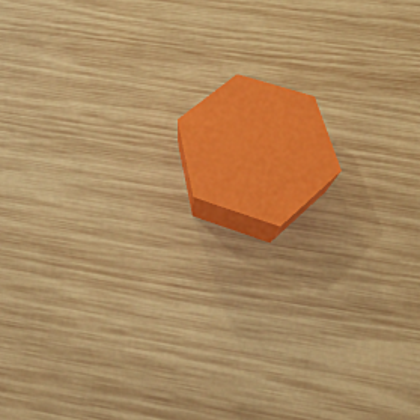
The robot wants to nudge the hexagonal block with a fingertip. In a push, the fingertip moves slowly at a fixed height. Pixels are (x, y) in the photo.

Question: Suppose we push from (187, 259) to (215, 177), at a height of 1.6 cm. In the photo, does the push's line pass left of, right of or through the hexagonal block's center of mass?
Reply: Left of it

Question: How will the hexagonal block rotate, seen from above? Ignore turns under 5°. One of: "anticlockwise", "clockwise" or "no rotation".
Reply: clockwise
